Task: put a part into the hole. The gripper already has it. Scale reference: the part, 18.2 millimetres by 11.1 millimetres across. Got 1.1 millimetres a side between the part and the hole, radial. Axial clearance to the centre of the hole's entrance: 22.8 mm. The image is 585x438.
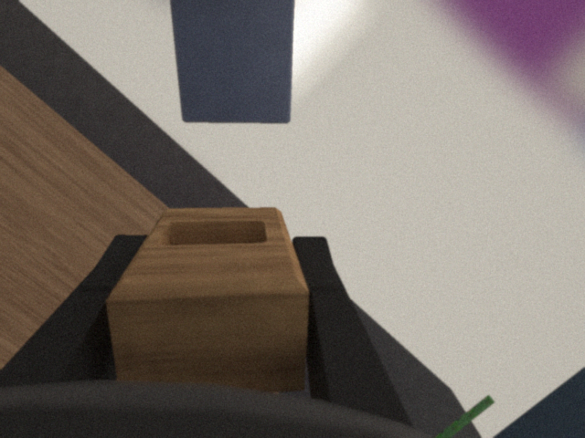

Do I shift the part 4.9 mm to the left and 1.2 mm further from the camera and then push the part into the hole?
Not yet. Tilt the part's tail end 11° further from the camera, pivoting on its tip. Then make that move, and guide it straight in.
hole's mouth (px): (214, 231)
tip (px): (237, 115)
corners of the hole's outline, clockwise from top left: (168, 222), (263, 220), (267, 243), (155, 245)
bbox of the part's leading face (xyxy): [184, 107, 288, 123]
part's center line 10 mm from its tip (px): (235, 55)
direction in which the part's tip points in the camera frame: [-0.04, 0.87, 0.49]
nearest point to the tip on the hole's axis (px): (210, 114)
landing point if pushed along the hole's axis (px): (239, 233)
